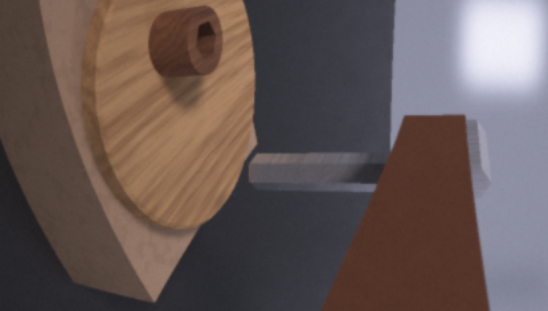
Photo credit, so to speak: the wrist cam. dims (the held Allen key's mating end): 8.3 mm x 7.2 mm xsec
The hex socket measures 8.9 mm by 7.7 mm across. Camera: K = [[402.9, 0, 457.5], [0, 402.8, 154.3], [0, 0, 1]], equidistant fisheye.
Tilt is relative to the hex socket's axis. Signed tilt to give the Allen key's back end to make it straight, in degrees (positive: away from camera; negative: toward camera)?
+4°

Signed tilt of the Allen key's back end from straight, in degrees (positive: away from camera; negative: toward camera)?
-4°

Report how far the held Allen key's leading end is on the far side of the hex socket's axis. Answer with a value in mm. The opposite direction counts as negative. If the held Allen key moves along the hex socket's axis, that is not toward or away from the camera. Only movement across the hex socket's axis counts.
7.4

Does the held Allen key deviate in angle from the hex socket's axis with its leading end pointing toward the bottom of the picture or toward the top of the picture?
Down

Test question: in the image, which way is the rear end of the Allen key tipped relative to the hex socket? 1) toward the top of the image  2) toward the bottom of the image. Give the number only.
1

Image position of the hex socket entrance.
[206, 40]

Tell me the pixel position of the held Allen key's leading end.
[255, 171]

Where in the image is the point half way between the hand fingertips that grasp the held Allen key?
[436, 160]

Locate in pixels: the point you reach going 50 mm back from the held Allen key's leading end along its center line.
[477, 171]

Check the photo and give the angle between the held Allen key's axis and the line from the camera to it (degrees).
61 degrees

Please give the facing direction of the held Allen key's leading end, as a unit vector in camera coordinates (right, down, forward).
[-1.00, 0.01, 0.00]

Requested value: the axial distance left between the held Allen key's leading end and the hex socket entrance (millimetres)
9.0 mm

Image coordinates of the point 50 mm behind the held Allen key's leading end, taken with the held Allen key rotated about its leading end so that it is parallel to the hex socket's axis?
[476, 175]

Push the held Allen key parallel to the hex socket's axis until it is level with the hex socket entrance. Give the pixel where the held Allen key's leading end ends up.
[222, 170]

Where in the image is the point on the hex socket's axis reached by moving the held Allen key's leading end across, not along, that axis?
[241, 37]
